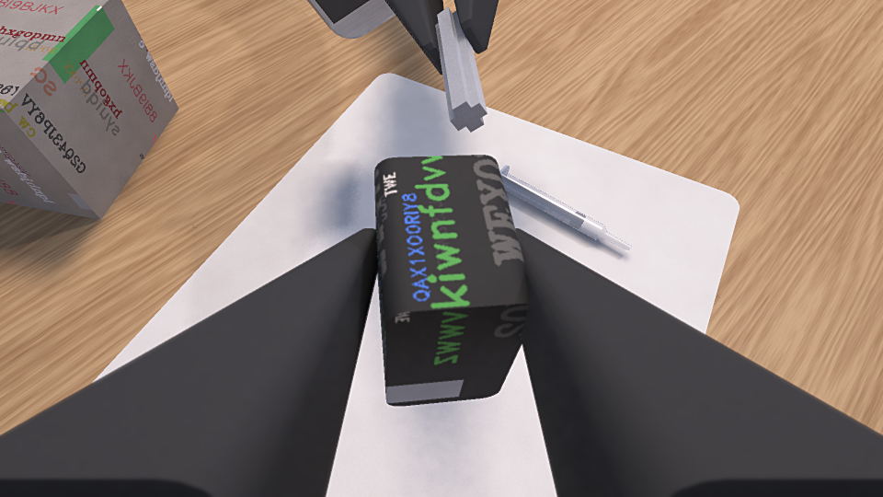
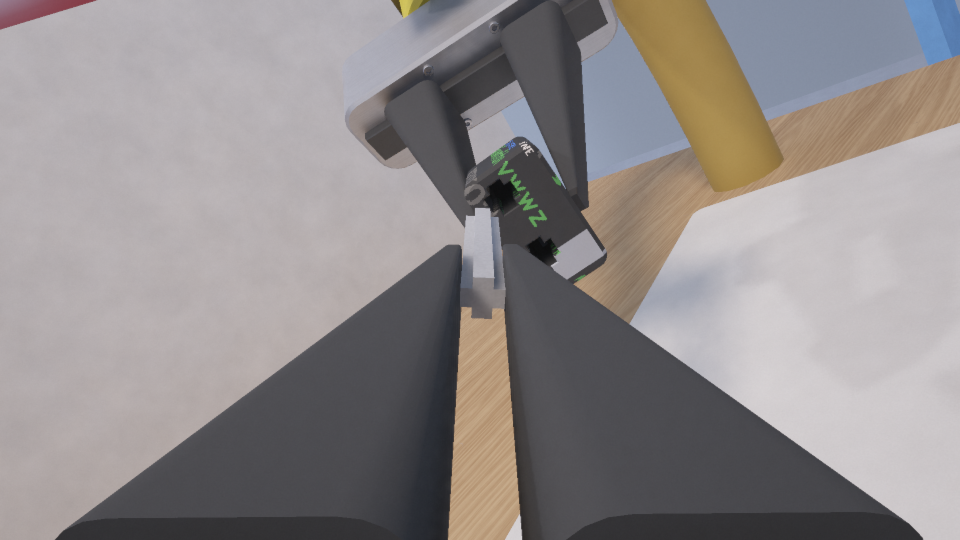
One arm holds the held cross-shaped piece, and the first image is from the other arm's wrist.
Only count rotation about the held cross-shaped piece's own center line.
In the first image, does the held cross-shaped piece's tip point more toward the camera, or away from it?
Toward
